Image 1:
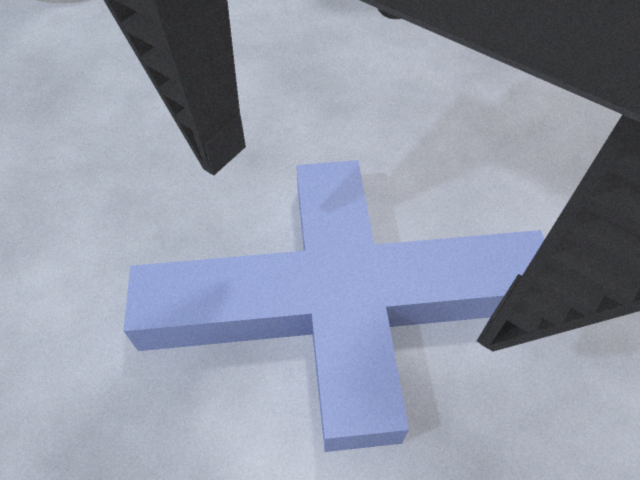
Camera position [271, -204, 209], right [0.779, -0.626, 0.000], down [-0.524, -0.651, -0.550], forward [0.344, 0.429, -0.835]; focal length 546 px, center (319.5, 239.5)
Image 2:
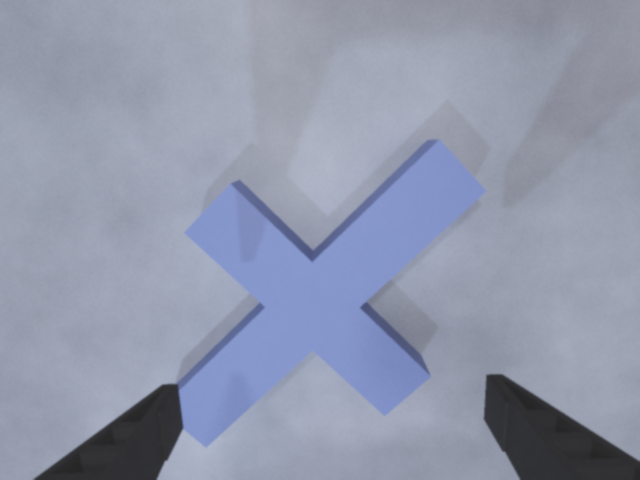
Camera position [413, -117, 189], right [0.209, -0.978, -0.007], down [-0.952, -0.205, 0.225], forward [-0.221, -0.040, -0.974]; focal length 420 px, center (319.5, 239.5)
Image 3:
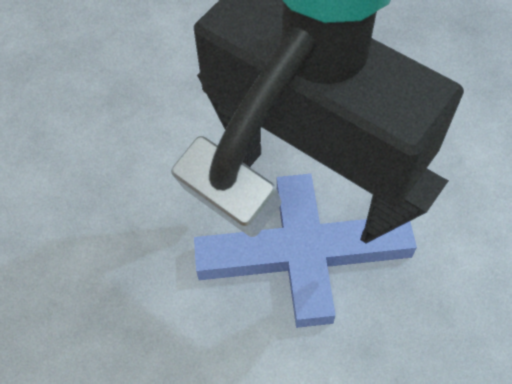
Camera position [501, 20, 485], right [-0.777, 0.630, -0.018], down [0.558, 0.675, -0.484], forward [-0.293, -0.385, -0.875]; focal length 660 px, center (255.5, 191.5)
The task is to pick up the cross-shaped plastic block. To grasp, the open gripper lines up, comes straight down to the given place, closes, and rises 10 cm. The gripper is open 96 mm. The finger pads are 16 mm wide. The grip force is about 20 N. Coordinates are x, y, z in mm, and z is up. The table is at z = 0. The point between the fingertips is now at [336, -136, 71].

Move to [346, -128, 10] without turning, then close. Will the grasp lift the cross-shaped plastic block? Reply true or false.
true
